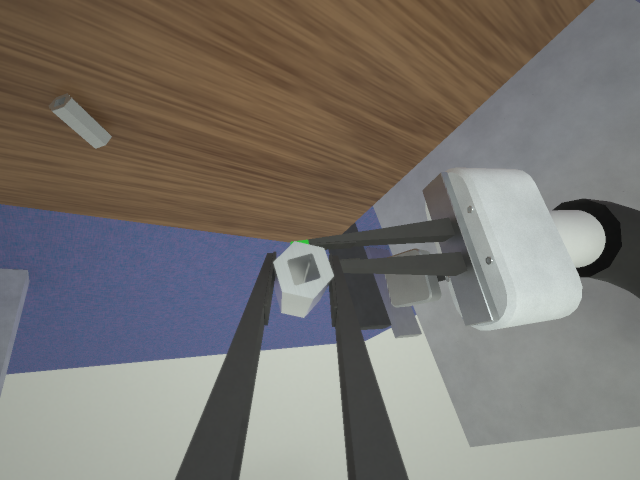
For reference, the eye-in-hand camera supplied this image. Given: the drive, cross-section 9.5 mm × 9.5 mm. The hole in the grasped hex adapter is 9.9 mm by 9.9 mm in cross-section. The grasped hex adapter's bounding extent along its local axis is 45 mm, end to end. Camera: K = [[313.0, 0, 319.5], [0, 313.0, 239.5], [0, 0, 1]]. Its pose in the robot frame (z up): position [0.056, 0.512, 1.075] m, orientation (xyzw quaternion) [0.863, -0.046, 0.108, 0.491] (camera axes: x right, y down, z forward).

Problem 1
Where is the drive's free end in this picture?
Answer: (300, 248)
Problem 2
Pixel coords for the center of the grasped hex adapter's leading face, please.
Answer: (297, 295)
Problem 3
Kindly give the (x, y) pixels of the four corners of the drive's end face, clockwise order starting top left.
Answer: (290, 241), (308, 239), (310, 256), (292, 258)
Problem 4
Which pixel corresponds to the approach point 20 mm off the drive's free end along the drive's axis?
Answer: (300, 234)
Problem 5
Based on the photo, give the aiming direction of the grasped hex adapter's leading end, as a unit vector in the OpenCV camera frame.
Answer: [-0.12, 0.38, 0.92]
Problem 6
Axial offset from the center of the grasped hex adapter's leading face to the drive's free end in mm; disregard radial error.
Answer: 0.7 mm
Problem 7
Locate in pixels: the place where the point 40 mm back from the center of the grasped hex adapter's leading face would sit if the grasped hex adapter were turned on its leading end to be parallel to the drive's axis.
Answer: (296, 273)
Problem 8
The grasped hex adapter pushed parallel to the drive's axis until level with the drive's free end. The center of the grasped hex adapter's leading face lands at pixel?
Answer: (297, 296)
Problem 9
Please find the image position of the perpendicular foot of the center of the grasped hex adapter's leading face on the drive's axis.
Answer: (300, 248)
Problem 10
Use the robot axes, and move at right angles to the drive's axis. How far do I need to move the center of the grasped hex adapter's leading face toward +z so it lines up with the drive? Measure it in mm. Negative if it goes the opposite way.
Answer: -23.8
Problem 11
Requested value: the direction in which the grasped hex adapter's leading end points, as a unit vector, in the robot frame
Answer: [-0.06, -0.98, -0.17]
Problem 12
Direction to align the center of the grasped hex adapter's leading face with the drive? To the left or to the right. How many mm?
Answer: Right, 1.6 mm
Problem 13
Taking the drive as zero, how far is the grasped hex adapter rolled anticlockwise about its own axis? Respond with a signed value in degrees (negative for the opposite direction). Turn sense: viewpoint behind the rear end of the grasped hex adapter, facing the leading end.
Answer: 10
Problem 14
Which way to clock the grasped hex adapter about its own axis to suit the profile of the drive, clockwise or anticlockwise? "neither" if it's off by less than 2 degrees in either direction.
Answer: Clockwise
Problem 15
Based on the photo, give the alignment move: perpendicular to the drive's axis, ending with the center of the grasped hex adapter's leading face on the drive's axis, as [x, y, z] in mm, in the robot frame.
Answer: [6.7, 3.9, -23.8]
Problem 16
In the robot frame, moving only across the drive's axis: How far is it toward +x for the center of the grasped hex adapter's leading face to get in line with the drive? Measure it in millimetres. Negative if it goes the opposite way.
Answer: 6.7
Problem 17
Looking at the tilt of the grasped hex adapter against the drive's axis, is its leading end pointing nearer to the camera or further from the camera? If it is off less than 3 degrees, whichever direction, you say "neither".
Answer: neither
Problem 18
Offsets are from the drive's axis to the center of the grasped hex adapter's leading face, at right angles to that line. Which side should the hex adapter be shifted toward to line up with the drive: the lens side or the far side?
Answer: the far side
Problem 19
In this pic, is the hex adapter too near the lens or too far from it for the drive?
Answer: Too near
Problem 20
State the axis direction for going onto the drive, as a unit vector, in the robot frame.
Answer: [0.00, -0.99, -0.16]
